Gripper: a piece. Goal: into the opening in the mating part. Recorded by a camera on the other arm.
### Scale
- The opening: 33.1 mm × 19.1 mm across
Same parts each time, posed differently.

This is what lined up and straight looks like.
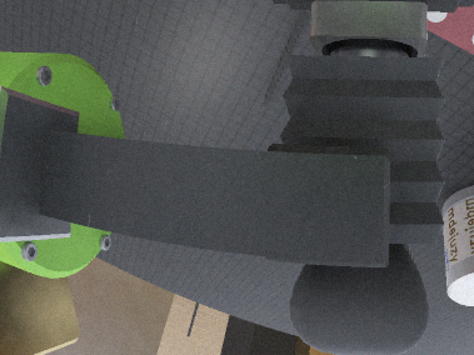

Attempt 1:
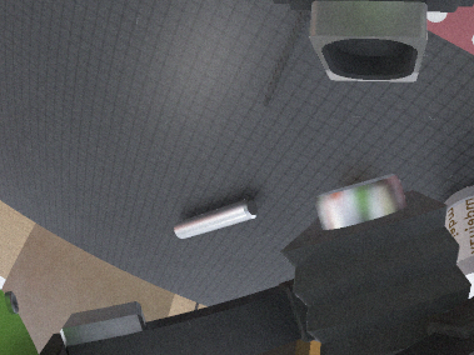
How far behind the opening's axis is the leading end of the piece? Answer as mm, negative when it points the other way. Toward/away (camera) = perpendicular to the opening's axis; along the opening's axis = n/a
-2.8
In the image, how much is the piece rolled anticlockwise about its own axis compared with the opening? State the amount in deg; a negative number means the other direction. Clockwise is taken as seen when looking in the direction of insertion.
-2
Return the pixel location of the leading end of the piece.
(357,184)

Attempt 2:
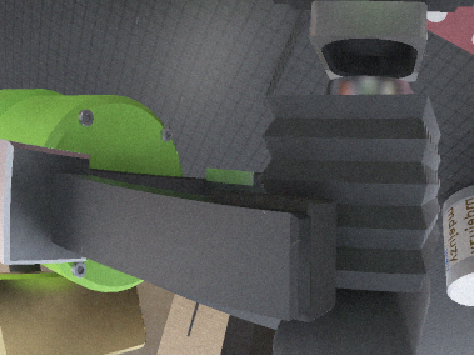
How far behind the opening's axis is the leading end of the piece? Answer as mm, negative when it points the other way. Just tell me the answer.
-3.3
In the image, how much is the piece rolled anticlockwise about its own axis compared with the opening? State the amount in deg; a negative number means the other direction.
9
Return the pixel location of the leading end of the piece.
(375,92)

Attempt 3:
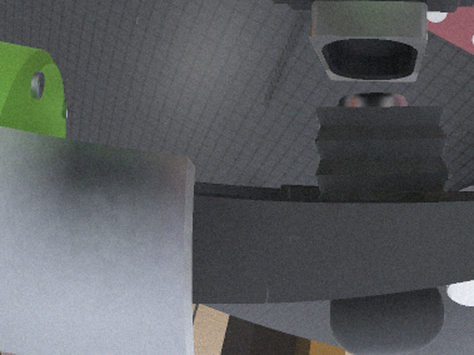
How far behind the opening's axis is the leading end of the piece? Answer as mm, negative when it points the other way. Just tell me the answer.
17.6
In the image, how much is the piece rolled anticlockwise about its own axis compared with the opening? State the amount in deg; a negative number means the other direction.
-6
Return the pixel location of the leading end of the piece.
(370,106)

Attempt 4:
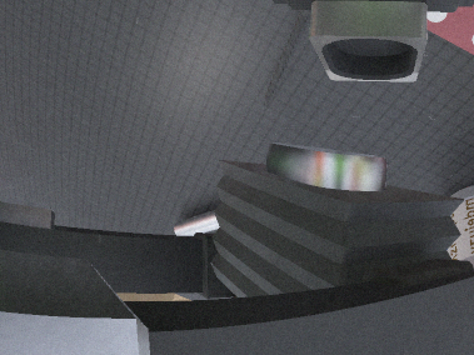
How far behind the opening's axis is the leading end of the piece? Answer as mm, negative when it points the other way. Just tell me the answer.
-3.7
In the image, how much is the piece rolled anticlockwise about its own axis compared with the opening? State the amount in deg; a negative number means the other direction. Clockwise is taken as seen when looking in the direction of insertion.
-42
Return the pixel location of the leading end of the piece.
(324,150)

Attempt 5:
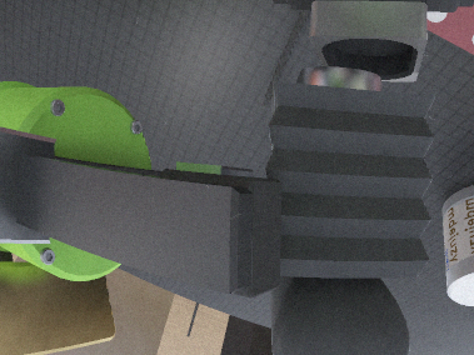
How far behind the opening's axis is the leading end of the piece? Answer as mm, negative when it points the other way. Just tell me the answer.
-2.5
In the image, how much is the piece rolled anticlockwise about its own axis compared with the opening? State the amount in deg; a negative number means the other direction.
-15
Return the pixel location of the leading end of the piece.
(335,81)
